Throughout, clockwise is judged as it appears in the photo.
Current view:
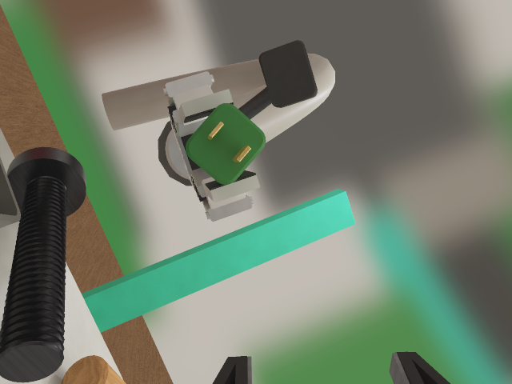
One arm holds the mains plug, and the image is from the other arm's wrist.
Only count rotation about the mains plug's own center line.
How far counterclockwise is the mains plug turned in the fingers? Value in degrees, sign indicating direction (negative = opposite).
31

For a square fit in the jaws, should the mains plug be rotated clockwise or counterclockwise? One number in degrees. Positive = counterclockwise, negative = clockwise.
-31
